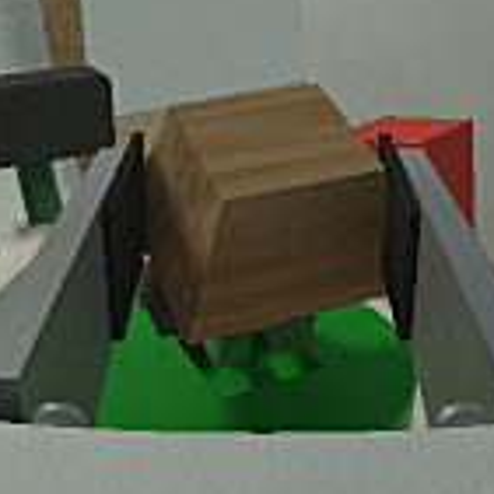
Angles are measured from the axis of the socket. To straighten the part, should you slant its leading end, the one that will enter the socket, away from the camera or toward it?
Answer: toward
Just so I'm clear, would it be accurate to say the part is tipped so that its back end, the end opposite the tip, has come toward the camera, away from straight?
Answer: Yes
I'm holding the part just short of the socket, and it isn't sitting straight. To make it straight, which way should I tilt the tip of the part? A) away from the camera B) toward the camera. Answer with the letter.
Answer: B
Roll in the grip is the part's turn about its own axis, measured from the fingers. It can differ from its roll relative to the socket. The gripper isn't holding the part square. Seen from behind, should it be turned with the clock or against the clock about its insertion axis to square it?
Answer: It should be turned with the clock.
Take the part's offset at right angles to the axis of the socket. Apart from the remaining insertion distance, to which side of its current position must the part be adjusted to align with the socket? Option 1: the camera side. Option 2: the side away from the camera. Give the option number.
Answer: 1
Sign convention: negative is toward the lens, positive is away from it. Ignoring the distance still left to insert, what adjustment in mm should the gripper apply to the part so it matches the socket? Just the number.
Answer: -1.8
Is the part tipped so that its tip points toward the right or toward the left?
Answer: Its tip points toward the left.
